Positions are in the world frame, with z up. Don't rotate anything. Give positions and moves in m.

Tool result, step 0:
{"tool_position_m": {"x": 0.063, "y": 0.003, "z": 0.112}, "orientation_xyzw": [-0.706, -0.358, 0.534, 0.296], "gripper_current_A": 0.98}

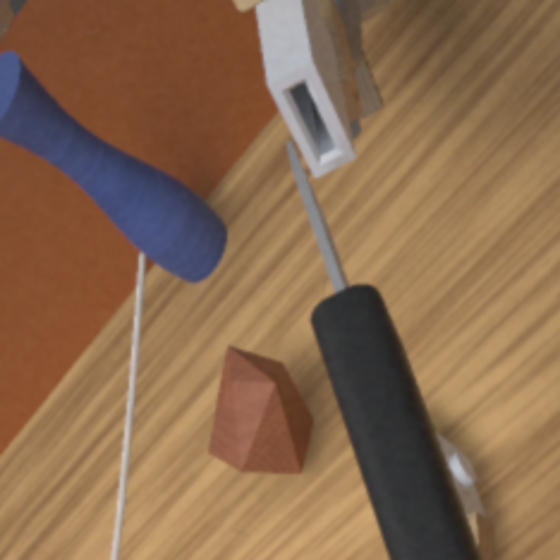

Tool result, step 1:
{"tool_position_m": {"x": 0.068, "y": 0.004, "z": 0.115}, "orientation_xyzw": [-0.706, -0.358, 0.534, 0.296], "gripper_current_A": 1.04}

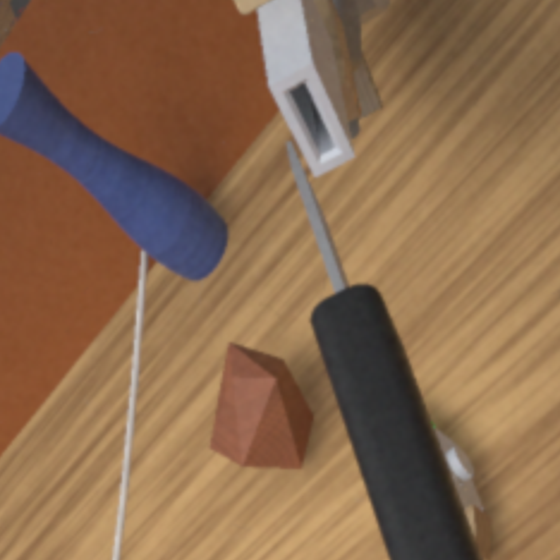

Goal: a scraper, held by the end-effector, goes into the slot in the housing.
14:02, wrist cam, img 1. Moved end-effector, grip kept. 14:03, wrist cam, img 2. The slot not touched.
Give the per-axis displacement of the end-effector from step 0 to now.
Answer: {"x": 0.005, "y": 0.001, "z": 0.003}
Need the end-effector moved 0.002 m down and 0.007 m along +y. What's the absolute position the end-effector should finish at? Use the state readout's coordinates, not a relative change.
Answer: {"x": 0.068, "y": 0.011, "z": 0.113}
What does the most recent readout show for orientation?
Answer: [-0.706, -0.358, 0.534, 0.296]
